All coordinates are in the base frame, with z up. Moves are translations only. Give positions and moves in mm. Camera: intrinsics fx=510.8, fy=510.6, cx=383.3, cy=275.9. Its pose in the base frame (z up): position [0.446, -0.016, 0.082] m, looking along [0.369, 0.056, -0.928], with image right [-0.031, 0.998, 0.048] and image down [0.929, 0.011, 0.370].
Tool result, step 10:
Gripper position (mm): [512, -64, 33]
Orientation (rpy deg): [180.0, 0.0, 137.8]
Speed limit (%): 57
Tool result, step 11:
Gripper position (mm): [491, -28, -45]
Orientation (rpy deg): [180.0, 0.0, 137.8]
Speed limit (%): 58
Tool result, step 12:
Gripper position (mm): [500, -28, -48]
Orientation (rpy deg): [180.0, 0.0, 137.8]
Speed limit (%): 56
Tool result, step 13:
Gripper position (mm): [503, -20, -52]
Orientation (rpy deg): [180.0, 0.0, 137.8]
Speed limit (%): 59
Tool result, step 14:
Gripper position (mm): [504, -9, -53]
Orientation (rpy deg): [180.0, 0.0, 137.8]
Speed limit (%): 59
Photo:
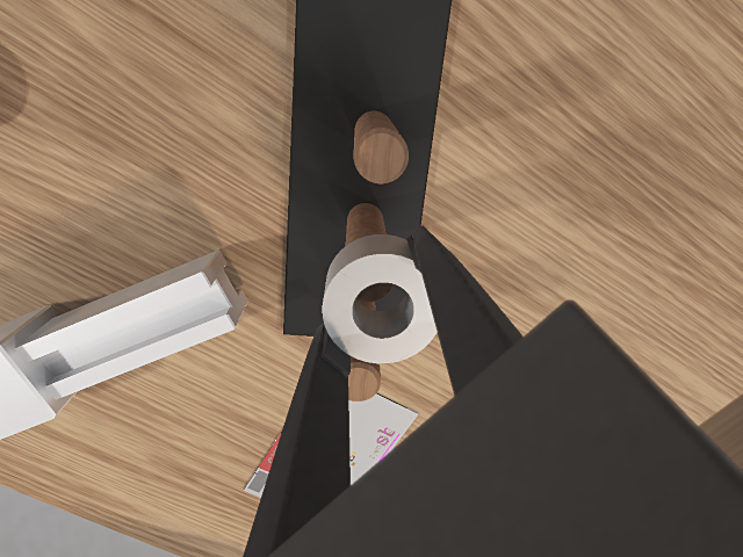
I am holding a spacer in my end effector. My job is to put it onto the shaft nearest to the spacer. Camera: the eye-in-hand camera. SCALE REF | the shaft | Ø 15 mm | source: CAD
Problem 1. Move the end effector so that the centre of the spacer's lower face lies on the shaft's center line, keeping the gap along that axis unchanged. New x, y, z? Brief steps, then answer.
Now at [504, -9, -53]
Move by [-1, -3, 0]
x: 504 - 1 = 503
y: -9 - 3 = -12
z: -53 + 0 = -53
Answer: [503, -12, -53]
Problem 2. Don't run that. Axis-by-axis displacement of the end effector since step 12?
[4, 19, -5]
